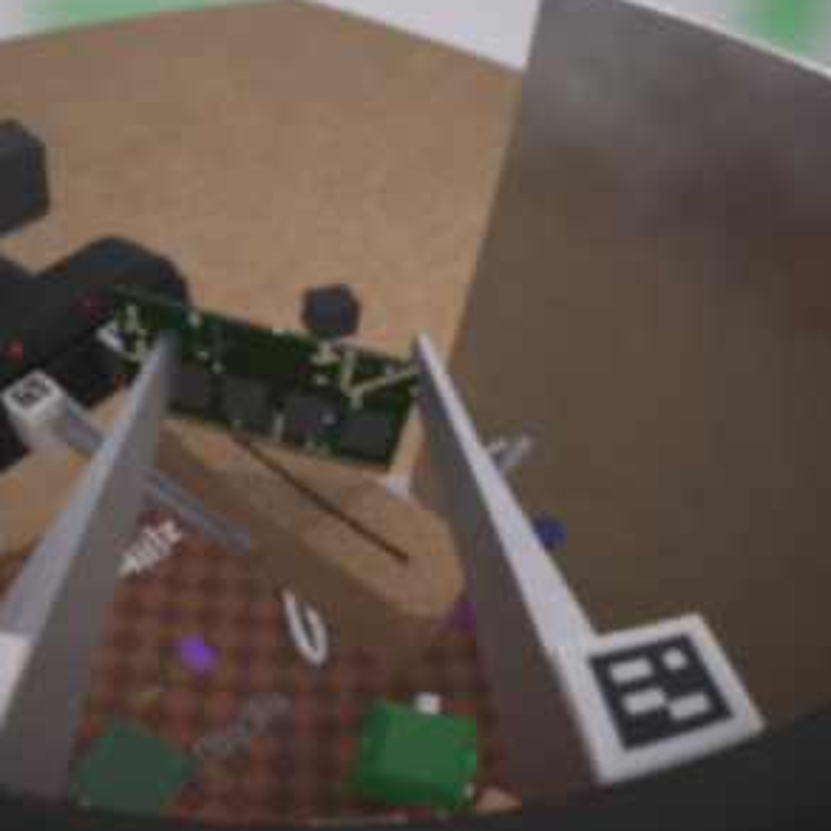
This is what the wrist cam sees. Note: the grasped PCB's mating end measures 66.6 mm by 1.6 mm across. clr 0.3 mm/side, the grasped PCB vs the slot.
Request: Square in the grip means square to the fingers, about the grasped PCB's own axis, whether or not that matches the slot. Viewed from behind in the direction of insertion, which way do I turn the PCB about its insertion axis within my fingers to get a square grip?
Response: Anticlockwise
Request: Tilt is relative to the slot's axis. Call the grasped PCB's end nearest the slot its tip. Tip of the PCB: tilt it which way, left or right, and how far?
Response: 3° to the right
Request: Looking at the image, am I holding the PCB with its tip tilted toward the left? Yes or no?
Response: Yes
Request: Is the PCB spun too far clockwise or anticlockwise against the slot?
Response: anticlockwise
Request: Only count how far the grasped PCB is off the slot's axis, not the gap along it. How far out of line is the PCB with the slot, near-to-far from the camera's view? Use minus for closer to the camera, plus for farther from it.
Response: +10.0 mm
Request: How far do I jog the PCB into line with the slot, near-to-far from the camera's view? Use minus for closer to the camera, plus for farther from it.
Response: -10.0 mm
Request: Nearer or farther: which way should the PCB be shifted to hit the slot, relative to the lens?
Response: Nearer
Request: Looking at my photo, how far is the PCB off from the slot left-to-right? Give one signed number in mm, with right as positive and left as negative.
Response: -9.4 mm
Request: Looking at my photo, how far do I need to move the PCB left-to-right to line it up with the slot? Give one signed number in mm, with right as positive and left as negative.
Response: +9.4 mm
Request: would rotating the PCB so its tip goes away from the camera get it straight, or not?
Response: no
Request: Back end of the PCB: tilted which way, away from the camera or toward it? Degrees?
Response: Toward the camera, 3°
